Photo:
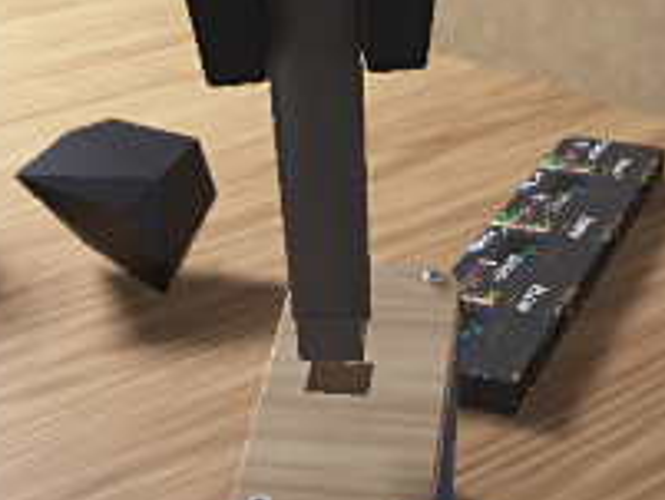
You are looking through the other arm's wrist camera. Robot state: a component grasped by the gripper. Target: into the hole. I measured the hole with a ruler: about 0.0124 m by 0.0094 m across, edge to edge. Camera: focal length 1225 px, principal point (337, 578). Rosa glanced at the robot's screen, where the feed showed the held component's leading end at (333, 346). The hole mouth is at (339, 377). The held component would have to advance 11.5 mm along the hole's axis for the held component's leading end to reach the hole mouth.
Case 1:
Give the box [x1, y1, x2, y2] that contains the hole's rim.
[304, 359, 374, 396]
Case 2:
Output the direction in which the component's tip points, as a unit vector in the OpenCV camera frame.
[0.05, 0.63, 0.77]
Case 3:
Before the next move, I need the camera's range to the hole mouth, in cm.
24.1 cm
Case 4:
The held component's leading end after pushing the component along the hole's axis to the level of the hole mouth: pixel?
(336, 393)
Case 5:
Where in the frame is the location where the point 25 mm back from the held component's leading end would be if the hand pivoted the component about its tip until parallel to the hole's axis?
(325, 230)
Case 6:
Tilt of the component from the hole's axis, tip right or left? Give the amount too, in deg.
0 degrees
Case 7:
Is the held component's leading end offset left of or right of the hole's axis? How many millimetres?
0.8 mm left
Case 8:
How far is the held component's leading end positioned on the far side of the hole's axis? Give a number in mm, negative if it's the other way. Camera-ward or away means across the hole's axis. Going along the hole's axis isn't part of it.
-4.4
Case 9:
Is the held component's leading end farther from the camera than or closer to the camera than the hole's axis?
Closer
